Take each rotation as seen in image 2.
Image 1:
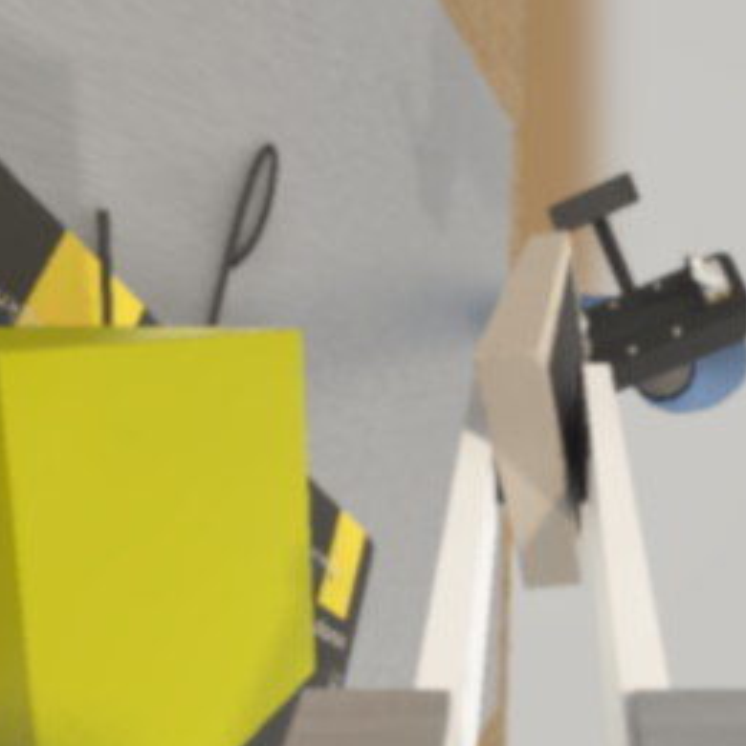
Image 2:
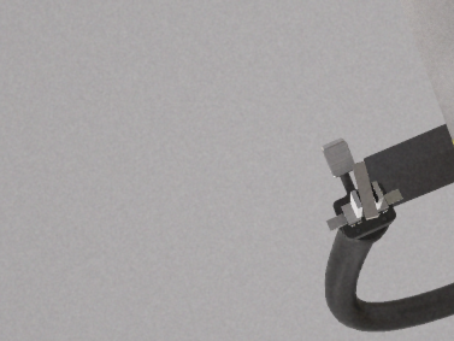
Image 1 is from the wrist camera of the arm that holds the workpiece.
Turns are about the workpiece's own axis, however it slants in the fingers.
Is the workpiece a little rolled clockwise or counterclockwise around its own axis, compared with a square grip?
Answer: clockwise
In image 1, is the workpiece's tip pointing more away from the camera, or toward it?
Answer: away
